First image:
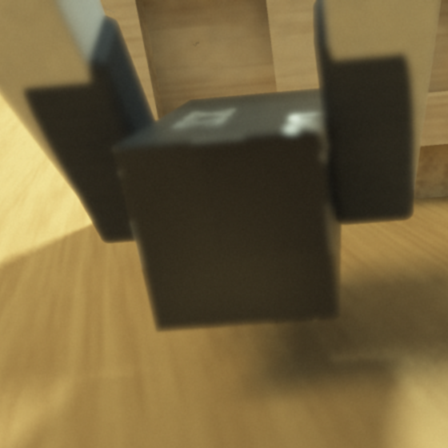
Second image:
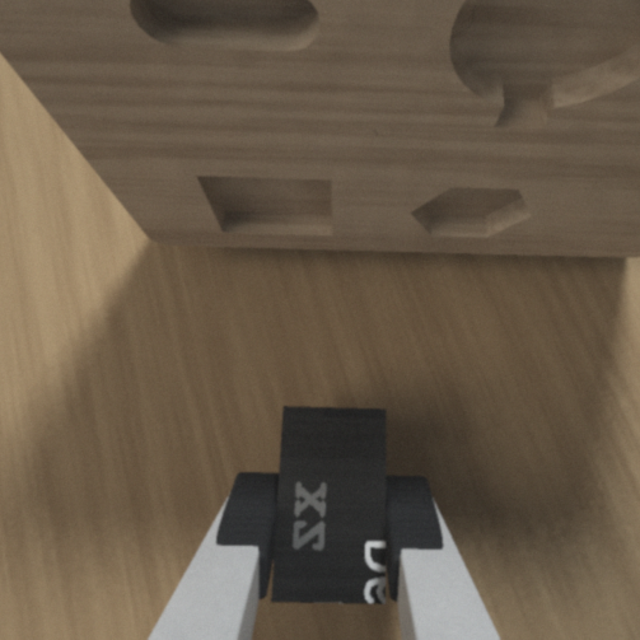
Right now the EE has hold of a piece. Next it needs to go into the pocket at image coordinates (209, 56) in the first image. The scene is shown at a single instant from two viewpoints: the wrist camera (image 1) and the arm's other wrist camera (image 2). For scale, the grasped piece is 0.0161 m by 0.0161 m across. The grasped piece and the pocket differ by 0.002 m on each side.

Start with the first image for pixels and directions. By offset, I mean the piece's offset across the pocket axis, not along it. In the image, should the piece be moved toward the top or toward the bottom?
Top

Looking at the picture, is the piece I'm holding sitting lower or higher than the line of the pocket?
lower

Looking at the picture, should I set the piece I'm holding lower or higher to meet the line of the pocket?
higher

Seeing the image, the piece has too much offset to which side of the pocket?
The right
